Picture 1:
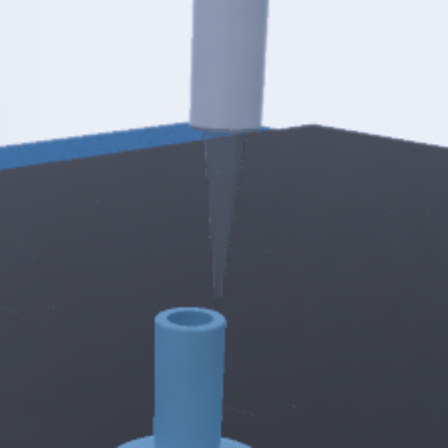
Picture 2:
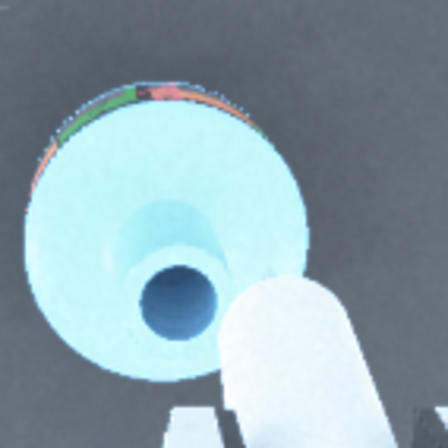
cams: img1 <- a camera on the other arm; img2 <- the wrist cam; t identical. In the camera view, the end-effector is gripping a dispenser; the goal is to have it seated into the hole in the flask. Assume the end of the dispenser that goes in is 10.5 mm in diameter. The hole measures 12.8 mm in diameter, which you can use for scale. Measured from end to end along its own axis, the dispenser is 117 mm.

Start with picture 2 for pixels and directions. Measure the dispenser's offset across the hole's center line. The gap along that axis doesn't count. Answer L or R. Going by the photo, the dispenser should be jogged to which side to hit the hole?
L
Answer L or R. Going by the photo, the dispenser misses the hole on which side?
R
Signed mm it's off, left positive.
-13.4 mm
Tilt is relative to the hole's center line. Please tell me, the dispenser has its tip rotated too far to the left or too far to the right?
Too far to the right.
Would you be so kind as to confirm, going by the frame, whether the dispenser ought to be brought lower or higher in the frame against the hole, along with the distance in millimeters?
Lower, 7.5 mm
